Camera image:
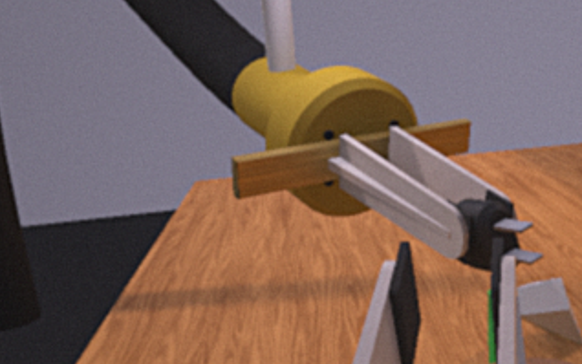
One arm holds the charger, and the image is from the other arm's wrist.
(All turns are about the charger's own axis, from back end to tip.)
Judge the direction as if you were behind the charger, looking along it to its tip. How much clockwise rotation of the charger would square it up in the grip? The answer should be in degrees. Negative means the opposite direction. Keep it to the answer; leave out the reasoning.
-12.3

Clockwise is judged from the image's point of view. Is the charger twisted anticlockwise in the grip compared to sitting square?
Yes
